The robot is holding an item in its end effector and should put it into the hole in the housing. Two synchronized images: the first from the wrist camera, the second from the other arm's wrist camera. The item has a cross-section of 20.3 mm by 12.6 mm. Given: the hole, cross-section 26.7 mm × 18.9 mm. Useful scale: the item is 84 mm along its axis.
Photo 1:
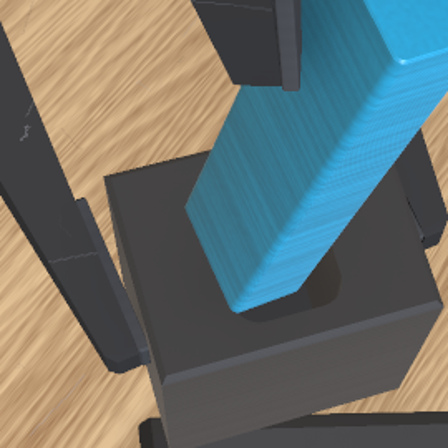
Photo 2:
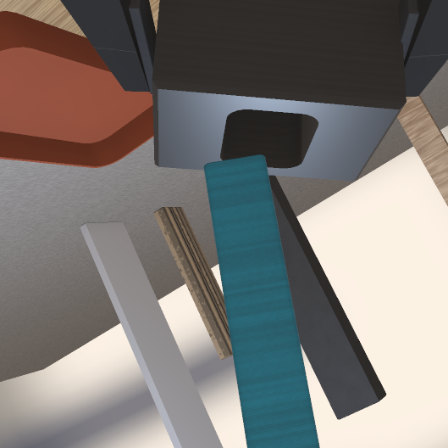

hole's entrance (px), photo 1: (272, 240)
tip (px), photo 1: (242, 247)
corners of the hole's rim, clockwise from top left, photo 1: (197, 183), (302, 157), (348, 298), (240, 328)
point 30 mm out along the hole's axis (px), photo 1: (281, 173)
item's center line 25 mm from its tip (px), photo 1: (278, 185)
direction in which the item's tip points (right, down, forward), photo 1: [-0.28, 0.36, 0.89]
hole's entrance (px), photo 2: (266, 141)
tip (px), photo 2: (236, 176)
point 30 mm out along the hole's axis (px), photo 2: (263, 276)
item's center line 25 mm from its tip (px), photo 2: (255, 290)
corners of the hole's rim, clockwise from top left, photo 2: (228, 107), (322, 115), (299, 169), (218, 163)
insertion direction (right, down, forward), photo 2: [0.02, -0.92, 0.38]
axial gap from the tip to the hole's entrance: 7.8 mm
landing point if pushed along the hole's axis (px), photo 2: (237, 143)
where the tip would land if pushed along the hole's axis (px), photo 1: (240, 262)
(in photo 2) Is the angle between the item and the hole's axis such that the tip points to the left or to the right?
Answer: left
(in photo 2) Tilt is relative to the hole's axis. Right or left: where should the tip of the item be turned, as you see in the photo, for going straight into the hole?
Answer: right
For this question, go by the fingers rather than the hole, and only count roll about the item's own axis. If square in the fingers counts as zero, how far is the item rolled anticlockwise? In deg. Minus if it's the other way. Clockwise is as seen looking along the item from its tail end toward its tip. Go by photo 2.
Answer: 27
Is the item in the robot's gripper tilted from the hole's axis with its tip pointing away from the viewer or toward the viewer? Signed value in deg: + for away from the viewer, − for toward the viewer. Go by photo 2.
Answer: -2
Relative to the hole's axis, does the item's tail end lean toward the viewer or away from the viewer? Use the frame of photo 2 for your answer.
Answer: away
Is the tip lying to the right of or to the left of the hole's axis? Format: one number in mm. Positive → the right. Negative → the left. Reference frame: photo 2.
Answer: -6.4
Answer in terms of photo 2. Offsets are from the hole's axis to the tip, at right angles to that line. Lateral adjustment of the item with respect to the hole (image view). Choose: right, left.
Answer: Right
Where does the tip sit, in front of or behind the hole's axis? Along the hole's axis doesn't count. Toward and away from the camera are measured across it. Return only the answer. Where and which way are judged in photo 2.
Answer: behind
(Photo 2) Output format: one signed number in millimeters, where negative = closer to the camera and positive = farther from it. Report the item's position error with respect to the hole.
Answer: 1.6
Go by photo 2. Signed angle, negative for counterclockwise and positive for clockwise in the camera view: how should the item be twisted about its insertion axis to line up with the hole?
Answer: 8°
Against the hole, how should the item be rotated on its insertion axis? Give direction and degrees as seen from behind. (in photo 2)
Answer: Clockwise 8°
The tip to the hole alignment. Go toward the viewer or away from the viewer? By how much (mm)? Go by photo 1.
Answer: 4.4 mm away
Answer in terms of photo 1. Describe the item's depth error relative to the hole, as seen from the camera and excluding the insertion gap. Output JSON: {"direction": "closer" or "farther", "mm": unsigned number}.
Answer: {"direction": "closer", "mm": 4.4}
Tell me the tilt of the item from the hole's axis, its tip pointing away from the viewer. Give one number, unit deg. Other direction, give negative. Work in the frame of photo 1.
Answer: -4
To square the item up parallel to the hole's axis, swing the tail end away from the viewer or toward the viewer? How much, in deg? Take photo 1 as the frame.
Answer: 4 degrees toward
